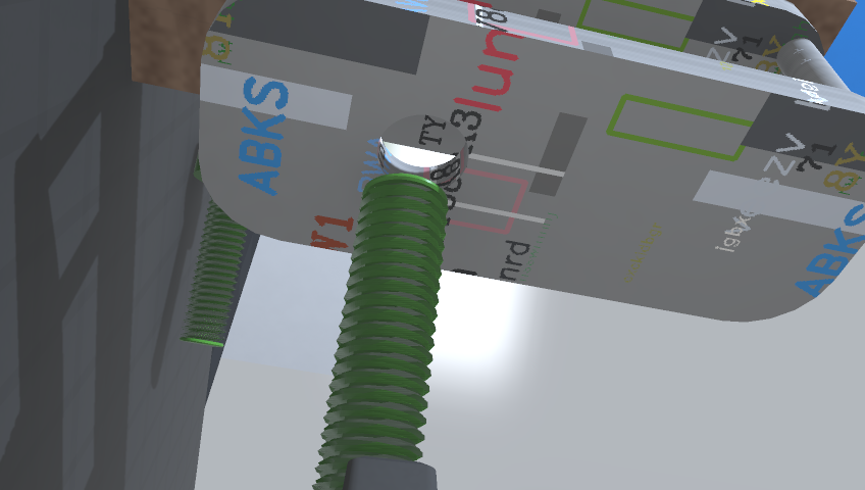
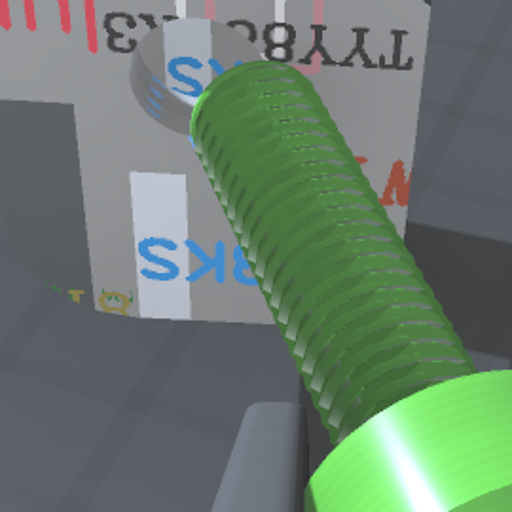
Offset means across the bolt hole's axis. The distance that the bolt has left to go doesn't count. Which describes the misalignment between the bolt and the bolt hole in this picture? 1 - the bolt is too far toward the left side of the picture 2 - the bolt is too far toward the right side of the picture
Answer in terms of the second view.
2

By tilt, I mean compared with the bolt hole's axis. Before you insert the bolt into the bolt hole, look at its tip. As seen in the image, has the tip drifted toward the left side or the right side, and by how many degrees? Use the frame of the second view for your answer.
The left side, 21 degrees

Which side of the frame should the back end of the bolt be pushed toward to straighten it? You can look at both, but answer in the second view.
Left
